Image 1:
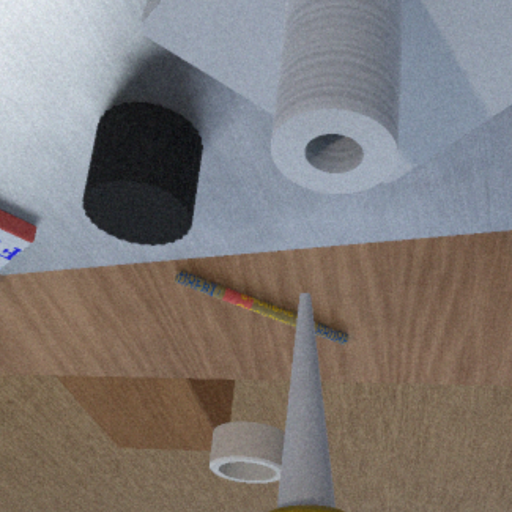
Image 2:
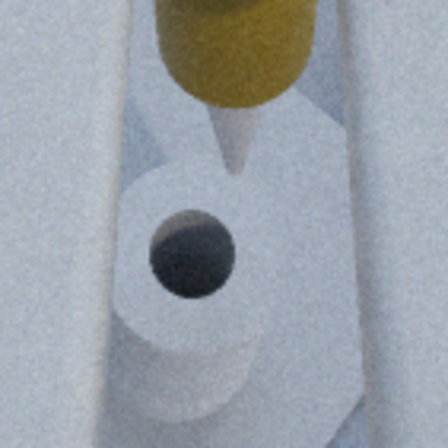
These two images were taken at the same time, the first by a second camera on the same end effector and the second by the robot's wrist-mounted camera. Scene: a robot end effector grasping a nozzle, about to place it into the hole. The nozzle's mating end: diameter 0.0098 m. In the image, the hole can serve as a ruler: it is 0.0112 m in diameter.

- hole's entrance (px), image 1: [334, 154]
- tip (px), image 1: [305, 295]
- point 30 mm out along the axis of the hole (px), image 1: [323, 292]
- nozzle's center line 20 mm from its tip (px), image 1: [305, 398]
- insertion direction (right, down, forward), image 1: [0.06, -0.93, 0.36]
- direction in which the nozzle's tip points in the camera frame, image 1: [-0.01, -0.93, 0.36]
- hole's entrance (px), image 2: [192, 253]
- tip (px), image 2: [235, 168]
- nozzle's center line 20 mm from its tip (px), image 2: [235, 109]
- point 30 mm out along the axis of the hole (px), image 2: [207, 181]
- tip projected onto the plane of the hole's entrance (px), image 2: [217, 241]
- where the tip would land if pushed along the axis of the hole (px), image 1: [316, 158]

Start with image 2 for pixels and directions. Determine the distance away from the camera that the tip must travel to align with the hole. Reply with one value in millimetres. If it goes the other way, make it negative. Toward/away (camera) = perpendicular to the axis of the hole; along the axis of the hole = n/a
-2.3

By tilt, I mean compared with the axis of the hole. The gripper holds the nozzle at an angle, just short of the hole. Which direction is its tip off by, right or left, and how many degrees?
Right, 4 degrees
